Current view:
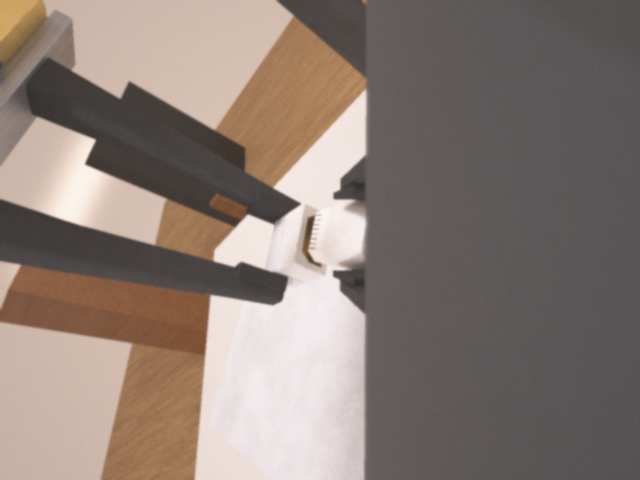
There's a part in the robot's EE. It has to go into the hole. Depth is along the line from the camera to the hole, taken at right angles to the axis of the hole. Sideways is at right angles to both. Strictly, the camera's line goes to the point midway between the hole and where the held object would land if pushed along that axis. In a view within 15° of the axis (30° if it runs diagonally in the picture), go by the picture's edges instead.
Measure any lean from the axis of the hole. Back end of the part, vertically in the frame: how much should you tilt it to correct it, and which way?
16°, up

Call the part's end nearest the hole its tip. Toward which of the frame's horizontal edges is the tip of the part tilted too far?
Toward the top edge

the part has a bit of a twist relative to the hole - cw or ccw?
ccw

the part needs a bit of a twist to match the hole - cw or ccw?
cw

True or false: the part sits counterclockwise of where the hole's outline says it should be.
True.

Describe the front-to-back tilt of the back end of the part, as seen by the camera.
Leaning toward the camera

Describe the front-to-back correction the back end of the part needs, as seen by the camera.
Leaning away from the camera

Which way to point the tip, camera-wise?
Toward the camera.
